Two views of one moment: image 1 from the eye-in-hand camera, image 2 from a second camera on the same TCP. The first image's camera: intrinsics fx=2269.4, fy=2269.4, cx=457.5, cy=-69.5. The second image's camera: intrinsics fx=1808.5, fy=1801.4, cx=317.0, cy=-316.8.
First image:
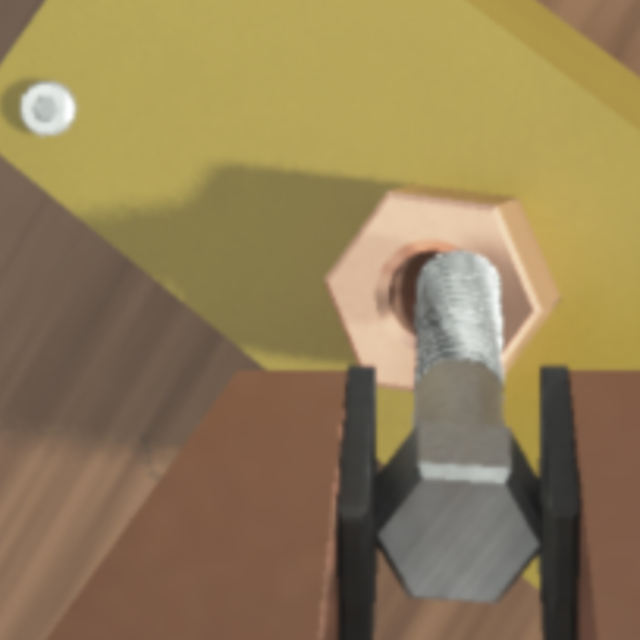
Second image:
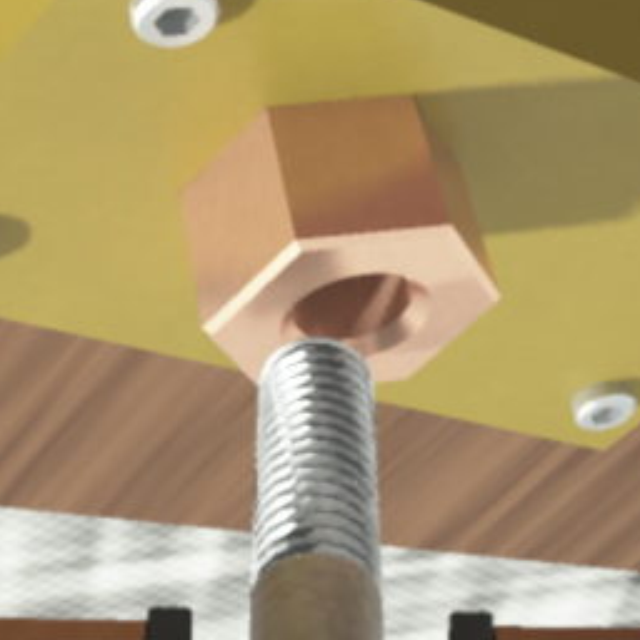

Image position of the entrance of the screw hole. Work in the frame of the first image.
[430, 296]
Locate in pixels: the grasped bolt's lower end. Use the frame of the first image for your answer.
[458, 285]
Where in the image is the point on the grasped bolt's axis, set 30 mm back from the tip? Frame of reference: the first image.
[458, 533]
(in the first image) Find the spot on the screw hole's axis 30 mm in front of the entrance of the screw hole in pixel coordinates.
[321, 352]
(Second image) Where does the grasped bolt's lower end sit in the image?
[316, 381]
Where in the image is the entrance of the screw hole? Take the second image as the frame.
[356, 318]
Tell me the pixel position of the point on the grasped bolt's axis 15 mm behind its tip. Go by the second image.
[316, 605]
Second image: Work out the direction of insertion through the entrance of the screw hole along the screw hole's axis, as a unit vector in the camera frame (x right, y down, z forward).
[-0.20, -0.62, 0.76]
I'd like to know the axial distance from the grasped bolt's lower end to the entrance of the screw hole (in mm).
2.5 mm
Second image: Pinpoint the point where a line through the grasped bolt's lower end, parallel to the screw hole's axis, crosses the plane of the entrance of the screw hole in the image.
[307, 338]
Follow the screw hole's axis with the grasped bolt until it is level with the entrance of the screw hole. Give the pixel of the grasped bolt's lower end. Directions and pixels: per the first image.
[465, 281]
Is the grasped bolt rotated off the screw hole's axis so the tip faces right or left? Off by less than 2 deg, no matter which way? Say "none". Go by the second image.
right
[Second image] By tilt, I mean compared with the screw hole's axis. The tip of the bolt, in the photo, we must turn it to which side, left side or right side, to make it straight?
left
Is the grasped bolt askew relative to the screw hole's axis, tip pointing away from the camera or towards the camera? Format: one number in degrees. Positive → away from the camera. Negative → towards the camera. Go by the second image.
24.2
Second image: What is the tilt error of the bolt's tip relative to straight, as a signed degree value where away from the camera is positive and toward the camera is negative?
+24.2°
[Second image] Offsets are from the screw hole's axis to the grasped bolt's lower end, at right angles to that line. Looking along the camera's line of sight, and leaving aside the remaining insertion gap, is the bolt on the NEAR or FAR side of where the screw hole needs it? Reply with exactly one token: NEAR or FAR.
FAR
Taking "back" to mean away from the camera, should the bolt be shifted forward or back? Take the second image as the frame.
forward
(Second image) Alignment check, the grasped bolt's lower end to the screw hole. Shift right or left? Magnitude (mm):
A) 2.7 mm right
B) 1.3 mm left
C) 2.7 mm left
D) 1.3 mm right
A
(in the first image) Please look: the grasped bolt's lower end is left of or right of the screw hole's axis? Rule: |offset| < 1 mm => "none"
right
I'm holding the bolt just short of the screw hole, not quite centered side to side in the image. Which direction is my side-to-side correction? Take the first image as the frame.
Leftward.
